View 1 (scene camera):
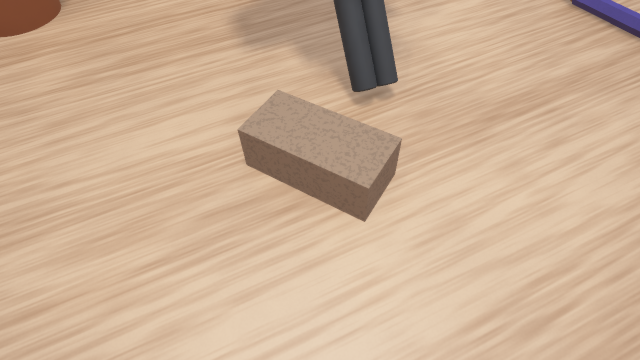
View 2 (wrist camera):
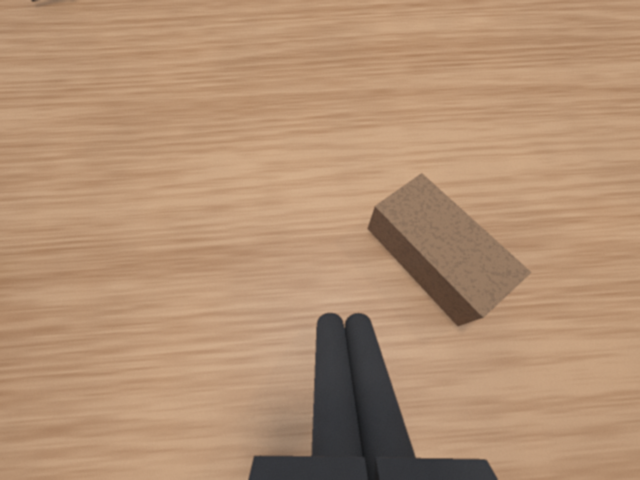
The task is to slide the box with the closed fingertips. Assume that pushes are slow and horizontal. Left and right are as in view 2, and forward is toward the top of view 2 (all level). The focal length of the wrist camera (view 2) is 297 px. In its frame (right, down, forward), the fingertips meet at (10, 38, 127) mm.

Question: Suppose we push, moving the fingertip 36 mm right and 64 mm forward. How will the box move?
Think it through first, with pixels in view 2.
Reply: The push goes from (343, 328) to (409, 199).
In view 2, it goes mostly up.
The center of mass is at (439, 247). Projected to the push's height, it's at (435, 251).
The push's line passes left of the center of mass.
Pushing up, left of the center of mass, turns it clockwise.
Answer: It slides, and turns clockwise by about 45° (seen from above).
